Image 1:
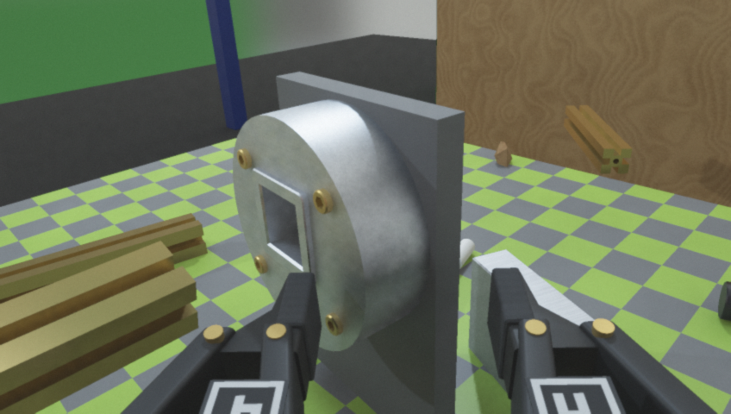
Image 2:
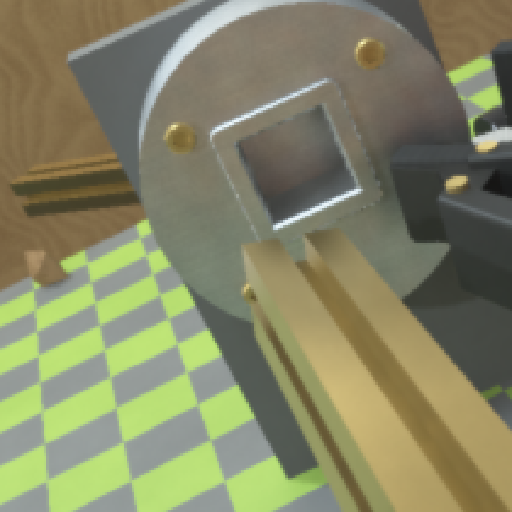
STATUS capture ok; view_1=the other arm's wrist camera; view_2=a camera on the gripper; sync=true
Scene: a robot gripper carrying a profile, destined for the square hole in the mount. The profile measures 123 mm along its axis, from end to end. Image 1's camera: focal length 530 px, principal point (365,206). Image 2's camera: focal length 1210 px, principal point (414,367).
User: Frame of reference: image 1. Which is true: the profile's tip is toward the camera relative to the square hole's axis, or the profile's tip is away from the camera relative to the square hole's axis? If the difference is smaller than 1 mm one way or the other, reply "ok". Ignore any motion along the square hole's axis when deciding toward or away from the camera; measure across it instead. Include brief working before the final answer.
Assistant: Image 1: tip at (179,284), square hole at (280,226)
Image 2: tip at (296,282), square hole at (298,167)
Let g be the gap along the axis, d the offset away from image 1's camera, and s the offset downward in image 1
s ≈ 5.6 mm
In image 1 it looks 33.5 mm out along the axis: 0.92 g + 0.4 d - 0.01 s = 33.5
In image 2 it looks -9.5 mm across the axis (right is positive): -0.85 d + 0.53 s = -9.5
Solving: g = 30.1 mm, d = 14.7 mm
Answer: away

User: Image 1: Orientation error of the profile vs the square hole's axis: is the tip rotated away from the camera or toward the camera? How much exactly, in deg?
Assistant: away, 5°

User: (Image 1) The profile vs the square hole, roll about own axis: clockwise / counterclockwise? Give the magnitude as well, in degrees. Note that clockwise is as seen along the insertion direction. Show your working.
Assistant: Across its tip, its midline runs from (163,264) to (197,305)
Matched to the square hole, that would run from (164,272) to (196,297)
So it's rolled about 17° clockwise
Answer: clockwise, 17°

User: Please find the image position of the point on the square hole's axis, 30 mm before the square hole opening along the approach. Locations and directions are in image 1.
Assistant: (184,261)

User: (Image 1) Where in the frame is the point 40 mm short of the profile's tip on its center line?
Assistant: (31,352)

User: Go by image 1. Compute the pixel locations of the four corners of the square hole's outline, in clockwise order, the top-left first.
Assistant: (259,185), (294,206), (301,268), (268,243)

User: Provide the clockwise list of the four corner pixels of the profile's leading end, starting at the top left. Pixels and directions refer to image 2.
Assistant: (241,244), (338,227), (348,318), (254,336)

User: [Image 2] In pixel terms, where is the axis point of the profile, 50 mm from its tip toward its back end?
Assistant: (359,379)

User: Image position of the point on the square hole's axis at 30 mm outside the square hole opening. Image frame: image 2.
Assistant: (316,209)

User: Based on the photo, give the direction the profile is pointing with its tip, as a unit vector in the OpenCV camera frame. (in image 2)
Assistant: [-0.30, -0.39, 0.87]

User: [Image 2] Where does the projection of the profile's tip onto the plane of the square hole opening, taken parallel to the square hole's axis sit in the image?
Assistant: (280,233)

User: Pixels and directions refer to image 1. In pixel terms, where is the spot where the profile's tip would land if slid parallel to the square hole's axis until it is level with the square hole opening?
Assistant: (269,249)
